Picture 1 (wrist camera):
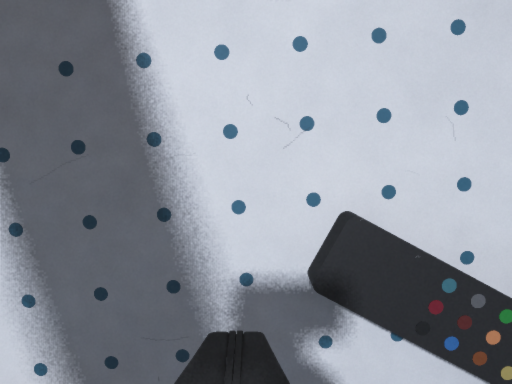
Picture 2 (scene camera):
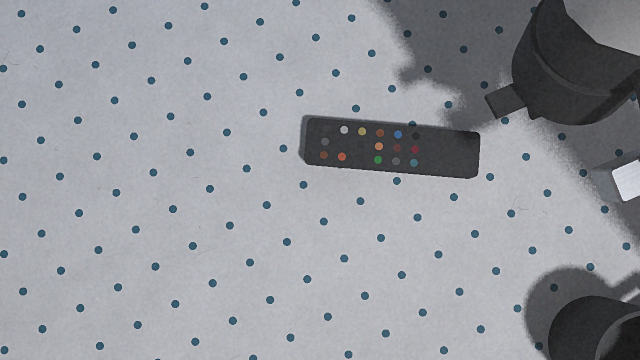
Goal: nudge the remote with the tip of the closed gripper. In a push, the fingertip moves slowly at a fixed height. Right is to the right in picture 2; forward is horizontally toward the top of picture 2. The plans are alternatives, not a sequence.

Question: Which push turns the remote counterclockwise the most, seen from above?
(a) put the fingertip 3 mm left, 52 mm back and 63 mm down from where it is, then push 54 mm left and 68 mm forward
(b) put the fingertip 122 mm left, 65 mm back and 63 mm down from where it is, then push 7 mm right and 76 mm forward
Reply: (a)

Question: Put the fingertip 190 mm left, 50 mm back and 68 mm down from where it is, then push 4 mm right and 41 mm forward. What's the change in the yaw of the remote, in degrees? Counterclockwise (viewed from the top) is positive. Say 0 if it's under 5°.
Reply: -19

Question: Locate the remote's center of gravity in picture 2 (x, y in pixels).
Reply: [391, 148]

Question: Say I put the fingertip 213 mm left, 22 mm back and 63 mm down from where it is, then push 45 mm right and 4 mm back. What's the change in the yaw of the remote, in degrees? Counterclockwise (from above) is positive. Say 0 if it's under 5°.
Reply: 0

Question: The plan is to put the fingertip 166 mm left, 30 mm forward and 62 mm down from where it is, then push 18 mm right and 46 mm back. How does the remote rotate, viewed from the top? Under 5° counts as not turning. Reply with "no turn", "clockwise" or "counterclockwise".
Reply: counterclockwise

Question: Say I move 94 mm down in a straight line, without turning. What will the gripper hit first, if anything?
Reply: The table

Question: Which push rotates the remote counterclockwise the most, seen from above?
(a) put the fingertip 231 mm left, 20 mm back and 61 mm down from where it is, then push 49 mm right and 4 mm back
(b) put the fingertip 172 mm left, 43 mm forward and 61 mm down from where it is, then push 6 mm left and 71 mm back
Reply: (b)

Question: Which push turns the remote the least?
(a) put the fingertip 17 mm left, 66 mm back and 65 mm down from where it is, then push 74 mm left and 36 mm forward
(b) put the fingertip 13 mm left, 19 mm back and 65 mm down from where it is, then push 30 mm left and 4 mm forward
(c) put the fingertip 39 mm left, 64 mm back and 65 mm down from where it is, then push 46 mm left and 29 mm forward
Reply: (b)

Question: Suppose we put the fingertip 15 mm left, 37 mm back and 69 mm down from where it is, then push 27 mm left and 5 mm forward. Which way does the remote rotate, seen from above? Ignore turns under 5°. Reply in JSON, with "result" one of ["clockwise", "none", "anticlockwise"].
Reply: {"result": "none"}

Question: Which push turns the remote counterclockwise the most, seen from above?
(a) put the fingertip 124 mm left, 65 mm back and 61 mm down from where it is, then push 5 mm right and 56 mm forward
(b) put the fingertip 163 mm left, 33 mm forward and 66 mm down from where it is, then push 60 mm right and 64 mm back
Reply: (b)
